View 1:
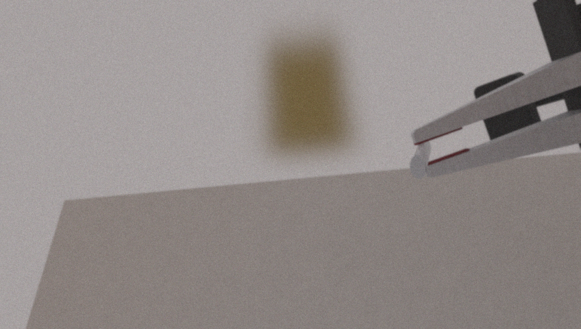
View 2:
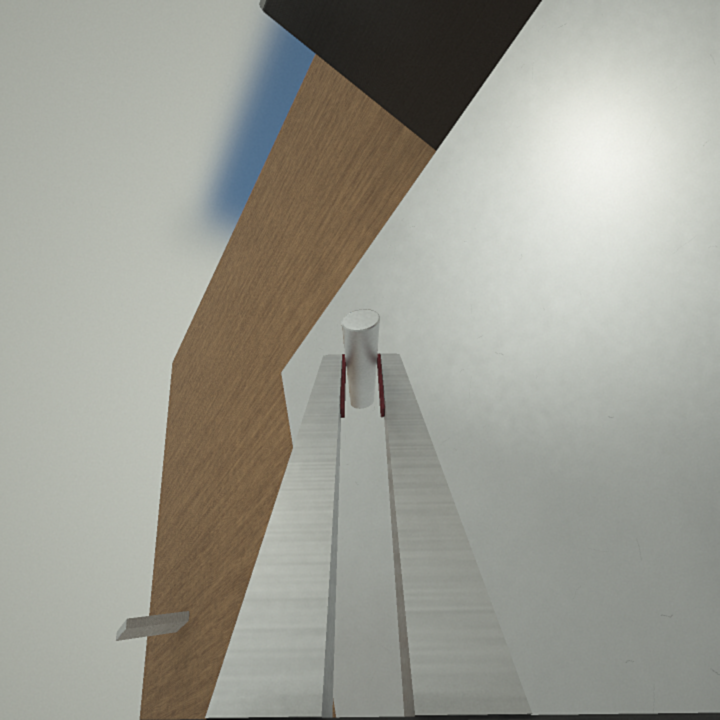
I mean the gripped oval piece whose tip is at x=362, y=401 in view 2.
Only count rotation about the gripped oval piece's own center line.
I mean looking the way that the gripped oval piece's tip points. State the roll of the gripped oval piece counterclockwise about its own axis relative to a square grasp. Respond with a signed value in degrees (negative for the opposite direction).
12.8
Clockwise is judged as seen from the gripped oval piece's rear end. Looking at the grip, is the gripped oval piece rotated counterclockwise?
Yes
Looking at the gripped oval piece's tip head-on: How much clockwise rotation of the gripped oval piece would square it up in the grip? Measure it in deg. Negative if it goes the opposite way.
-12.8
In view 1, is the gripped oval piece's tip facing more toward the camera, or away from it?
Toward
